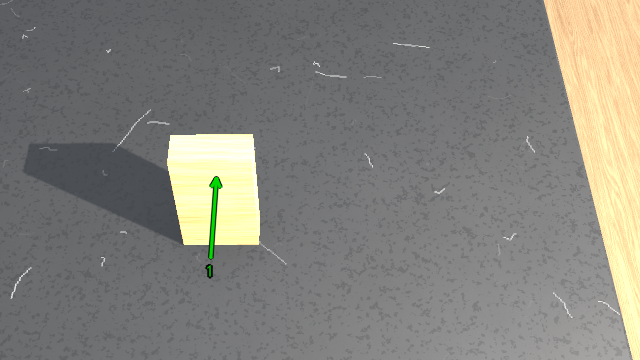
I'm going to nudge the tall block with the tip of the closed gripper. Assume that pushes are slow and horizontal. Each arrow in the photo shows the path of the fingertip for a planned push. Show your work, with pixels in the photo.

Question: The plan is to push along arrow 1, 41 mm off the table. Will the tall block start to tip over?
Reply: Center of mass: (216, 192)
Path: (210, 257) to (216, 178)
The push is 41 mm up, and the edge of the base is 9 mm past the center of mass.
Tipping takes table friction over about 0.2, and most tables have more.
Answer: Yes.
